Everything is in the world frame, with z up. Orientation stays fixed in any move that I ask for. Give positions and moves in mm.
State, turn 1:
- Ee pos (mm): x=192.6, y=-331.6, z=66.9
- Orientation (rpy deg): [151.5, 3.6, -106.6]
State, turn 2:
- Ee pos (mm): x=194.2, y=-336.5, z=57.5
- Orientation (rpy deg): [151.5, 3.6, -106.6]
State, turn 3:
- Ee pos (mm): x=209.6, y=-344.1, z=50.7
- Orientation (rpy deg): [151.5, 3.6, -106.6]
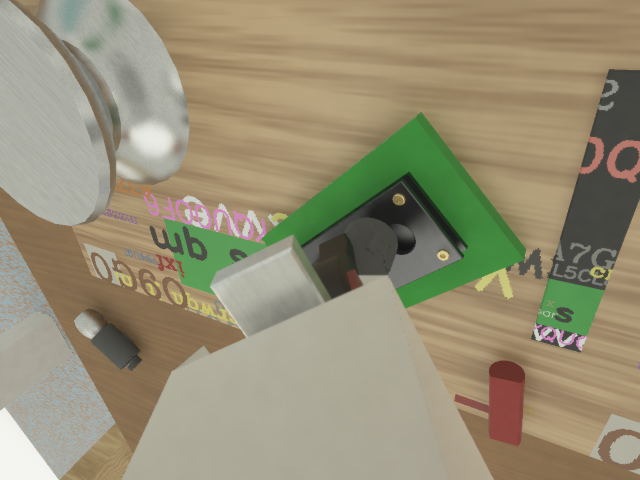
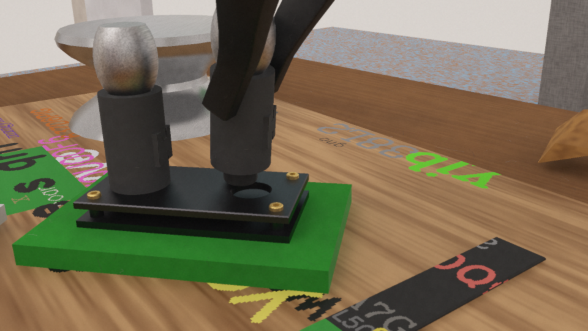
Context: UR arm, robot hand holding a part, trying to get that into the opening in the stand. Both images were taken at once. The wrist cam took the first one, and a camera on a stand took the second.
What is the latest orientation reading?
[151.5, 3.6, -106.6]
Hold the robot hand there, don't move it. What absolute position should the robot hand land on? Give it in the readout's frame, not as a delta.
x=209.6, y=-344.1, z=50.7
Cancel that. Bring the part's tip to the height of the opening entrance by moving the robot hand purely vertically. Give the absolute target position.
x=209.6, y=-344.1, z=49.7
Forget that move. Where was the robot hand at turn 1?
x=192.6, y=-331.6, z=66.9
